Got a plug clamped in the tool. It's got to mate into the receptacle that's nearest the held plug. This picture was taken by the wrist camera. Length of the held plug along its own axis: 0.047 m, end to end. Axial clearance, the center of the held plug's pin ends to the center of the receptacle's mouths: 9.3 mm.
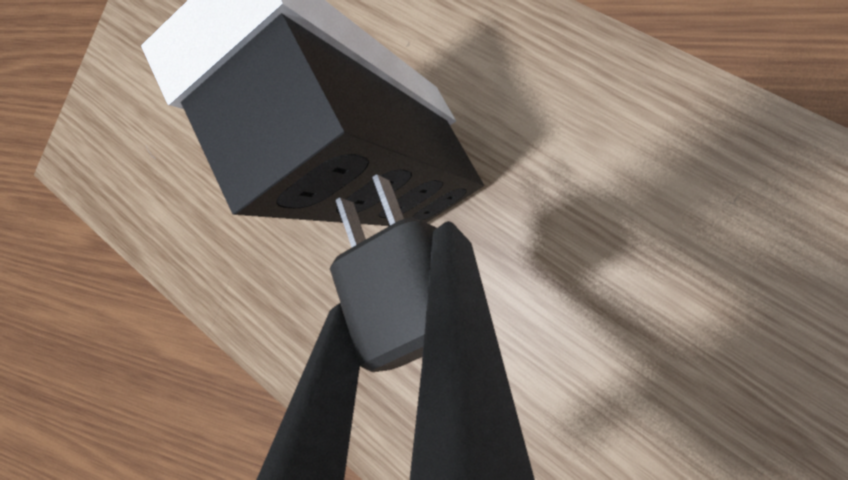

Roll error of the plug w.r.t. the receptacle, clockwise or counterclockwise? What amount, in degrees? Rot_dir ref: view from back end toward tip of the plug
Counterclockwise, 1 degree
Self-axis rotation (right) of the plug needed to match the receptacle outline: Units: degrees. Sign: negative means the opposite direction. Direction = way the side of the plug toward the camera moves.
1
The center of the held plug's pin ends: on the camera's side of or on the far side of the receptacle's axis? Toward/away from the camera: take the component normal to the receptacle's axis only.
Camera's side
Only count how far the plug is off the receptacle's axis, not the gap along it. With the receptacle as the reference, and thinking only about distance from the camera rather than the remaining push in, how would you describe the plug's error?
Closer to the camera than the target
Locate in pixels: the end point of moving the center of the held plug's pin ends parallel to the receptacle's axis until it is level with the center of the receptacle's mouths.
(347, 160)
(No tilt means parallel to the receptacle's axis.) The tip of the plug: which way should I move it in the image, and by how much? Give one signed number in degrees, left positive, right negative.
7°
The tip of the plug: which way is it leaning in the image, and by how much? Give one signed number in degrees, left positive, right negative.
-7°
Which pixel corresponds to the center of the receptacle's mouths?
(323, 182)
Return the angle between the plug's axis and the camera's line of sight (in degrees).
63 degrees
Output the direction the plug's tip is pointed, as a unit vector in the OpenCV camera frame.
[-0.34, -0.88, 0.33]
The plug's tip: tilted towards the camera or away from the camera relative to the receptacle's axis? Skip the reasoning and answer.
Away
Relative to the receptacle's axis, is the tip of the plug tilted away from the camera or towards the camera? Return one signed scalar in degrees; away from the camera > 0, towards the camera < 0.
8
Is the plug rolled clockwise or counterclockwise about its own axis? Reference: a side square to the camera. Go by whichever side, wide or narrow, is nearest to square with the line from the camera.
Counterclockwise
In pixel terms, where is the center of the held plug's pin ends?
(362, 189)
